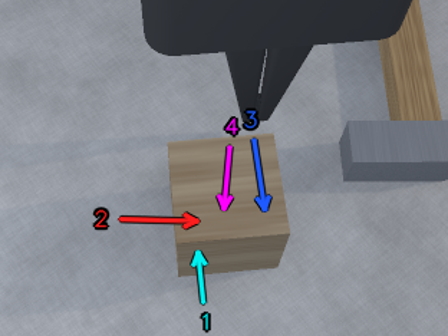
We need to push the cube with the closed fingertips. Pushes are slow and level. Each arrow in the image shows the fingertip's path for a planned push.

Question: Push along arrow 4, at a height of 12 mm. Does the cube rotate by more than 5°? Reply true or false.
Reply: false

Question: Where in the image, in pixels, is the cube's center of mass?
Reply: (224, 207)

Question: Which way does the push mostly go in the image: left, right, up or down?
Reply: down
